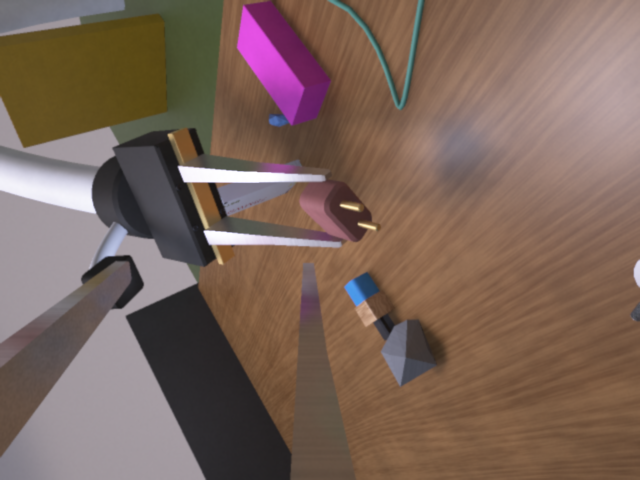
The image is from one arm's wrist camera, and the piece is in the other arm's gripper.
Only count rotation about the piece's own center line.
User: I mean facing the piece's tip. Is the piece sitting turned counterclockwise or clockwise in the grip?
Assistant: counterclockwise
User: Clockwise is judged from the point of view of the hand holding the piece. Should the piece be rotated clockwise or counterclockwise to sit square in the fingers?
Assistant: counterclockwise
